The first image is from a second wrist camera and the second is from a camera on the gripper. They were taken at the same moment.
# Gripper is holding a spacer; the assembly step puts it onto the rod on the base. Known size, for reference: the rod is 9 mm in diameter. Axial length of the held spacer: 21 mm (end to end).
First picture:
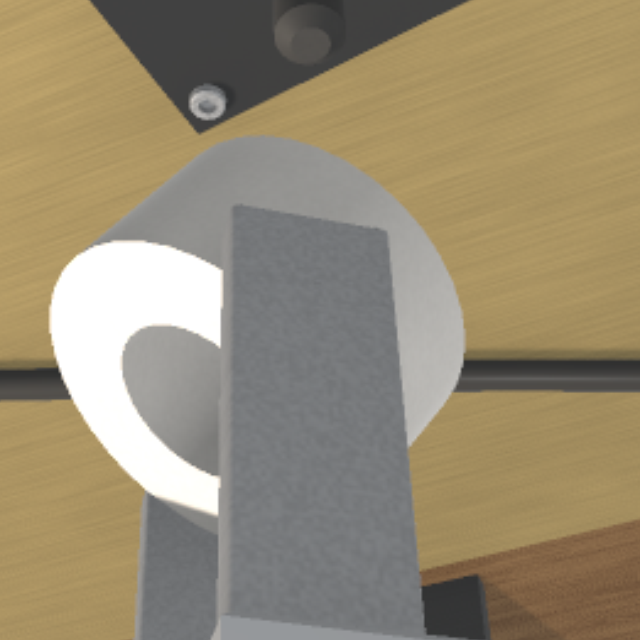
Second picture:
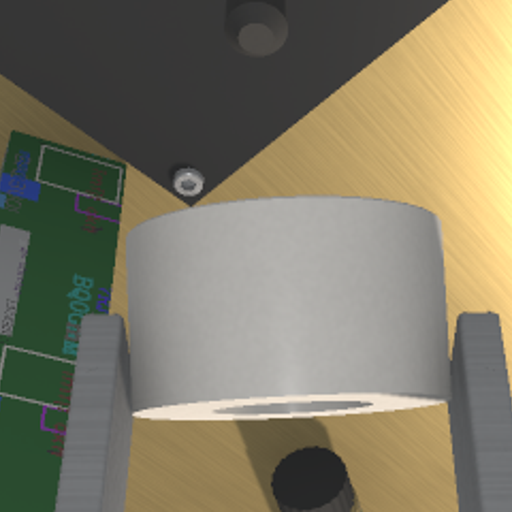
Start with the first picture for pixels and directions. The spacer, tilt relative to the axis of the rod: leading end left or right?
right

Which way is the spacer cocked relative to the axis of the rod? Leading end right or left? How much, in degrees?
33° right

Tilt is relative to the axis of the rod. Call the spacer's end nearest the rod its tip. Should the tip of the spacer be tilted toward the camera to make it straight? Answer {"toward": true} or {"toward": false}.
{"toward": true}

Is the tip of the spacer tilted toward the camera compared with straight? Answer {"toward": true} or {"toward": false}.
{"toward": false}

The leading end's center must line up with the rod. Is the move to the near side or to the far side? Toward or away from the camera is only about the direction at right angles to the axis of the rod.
near side

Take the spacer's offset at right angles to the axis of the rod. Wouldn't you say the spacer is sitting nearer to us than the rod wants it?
No

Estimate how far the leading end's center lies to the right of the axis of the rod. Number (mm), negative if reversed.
-1.4
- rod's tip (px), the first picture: x=310, y=44
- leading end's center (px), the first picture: x=309, y=292
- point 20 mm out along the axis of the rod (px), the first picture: x=315, y=151
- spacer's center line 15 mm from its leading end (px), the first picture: x=231, y=371
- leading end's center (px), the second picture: x=283, y=233
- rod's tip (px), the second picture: x=256, y=38
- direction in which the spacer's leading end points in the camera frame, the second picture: [-0.05, -1.00, 0.08]
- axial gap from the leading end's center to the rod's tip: 38.7 mm
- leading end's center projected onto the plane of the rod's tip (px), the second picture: x=283, y=39
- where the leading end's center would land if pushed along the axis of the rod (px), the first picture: x=300, y=69

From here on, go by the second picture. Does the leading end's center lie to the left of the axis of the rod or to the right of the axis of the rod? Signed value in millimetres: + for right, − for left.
3.9

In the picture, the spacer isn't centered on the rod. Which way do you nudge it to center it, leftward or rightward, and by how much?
Leftward, 3.9 mm
